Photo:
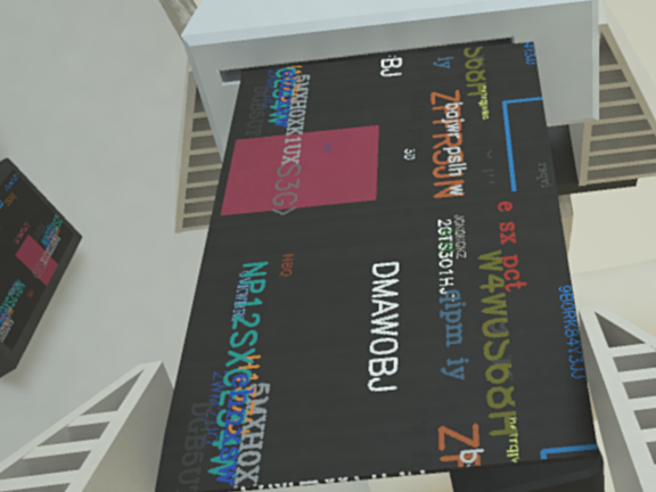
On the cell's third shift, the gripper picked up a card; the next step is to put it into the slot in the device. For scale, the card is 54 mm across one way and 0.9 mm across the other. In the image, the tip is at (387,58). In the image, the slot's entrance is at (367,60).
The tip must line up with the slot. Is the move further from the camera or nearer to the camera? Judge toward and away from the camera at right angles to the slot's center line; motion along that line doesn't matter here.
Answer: Further
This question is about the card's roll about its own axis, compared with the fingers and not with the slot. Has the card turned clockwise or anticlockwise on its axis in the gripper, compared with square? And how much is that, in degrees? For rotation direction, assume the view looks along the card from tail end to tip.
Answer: 0°
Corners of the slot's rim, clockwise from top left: (219,71), (512,37), (513,50), (222,83)
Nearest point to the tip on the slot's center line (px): (366,68)
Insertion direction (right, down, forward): [-0.08, -0.63, 0.77]
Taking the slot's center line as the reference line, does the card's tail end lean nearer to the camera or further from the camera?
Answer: Further
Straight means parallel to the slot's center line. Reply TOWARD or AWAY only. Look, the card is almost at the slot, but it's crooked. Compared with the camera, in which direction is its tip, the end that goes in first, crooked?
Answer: TOWARD
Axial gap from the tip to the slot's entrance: 3.6 mm
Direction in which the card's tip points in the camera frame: [-0.06, -0.78, 0.62]
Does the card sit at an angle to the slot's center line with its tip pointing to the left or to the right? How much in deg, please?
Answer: Left, 1°
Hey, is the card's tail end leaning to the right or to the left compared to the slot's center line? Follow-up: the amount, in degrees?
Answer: Right, 1°
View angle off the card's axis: 34°
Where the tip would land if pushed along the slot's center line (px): (388,50)
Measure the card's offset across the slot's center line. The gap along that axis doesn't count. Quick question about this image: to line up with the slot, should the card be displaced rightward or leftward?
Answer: It should be displaced leftward.
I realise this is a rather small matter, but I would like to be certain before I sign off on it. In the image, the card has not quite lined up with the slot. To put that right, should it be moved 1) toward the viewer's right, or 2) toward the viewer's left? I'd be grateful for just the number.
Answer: 2
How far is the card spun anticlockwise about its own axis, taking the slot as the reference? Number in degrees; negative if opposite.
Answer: 1
